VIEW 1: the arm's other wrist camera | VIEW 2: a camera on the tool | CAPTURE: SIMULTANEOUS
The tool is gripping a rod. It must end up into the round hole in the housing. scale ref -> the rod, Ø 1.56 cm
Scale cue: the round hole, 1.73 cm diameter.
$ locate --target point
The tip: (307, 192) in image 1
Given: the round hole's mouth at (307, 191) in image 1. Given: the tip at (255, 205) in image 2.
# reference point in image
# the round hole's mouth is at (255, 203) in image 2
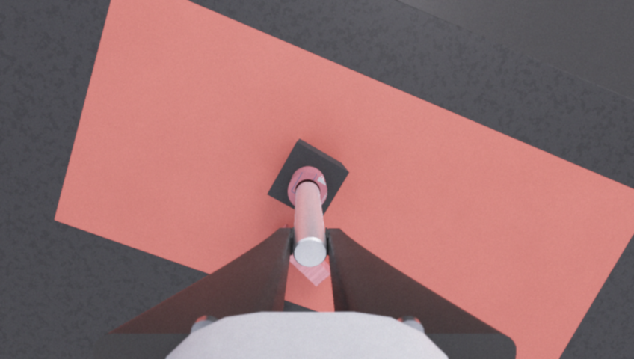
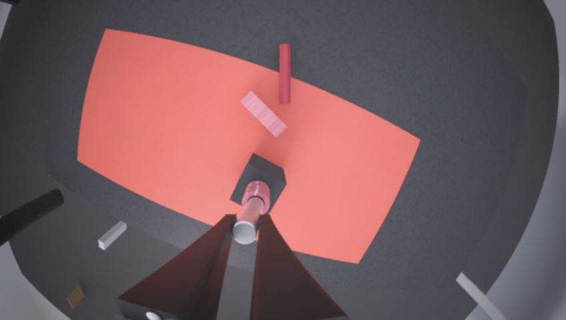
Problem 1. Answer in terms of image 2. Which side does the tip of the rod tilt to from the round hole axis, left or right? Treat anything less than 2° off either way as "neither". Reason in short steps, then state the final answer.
Tip at (255, 205)
50 mm back along its center line: (248, 222)
If it were straight, that would be at (251, 233)
The difference has a component of 4.2 px left
At about 1.39 px/mm, that's 4.2 / 1.39 = 3.0 mm
Its tail end leans asin(3.0 / 50) = 3° that way, so its tip points right
So: Right
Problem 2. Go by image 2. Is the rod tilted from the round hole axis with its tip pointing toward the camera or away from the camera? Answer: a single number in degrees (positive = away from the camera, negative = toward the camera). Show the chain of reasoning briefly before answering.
Tip at (255, 205)
50 mm back along its center line: (248, 222)
If it were straight, that would be at (251, 233)
The difference has a component of 9.8 px toward the camera
At about 1.16 px/mm, that's 9.8 / 1.16 = 8.4 mm
Its tail end leans asin(8.4 / 50) = 10° that way, so its tip points away from the camera
So: 10
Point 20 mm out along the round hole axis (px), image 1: (307, 198)
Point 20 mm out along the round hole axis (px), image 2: (254, 213)
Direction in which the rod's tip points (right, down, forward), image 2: [-0.04, -0.04, 1.00]
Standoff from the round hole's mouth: 2.6 mm
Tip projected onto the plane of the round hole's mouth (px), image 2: (255, 203)
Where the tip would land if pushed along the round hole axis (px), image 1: (307, 191)
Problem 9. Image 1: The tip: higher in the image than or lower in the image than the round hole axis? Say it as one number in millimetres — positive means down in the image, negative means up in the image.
-0.1
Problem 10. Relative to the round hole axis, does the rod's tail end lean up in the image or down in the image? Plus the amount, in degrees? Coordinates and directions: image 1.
10° down
